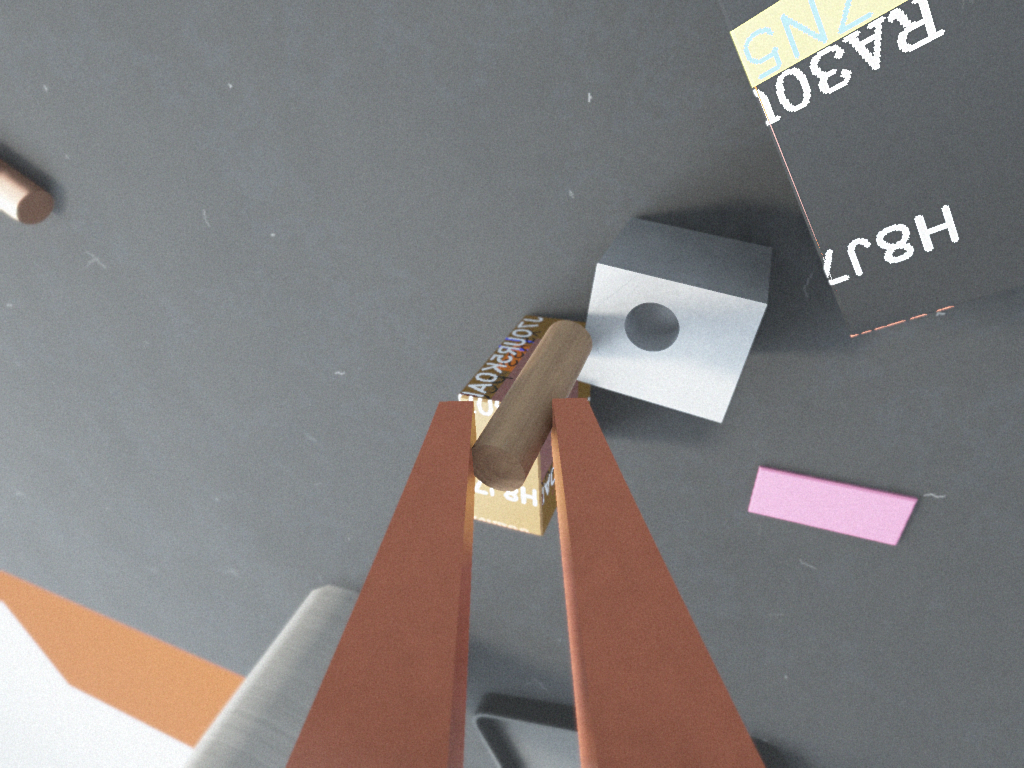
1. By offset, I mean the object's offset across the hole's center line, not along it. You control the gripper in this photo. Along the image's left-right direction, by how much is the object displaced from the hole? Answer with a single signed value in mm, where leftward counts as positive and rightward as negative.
+16.2 mm
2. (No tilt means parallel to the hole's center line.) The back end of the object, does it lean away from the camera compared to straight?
Yes
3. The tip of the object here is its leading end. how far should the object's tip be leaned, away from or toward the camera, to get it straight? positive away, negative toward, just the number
+4°
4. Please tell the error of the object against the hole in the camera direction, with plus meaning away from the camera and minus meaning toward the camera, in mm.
+12.4 mm
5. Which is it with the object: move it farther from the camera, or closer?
Move it closer to the camera, 12.4 mm.
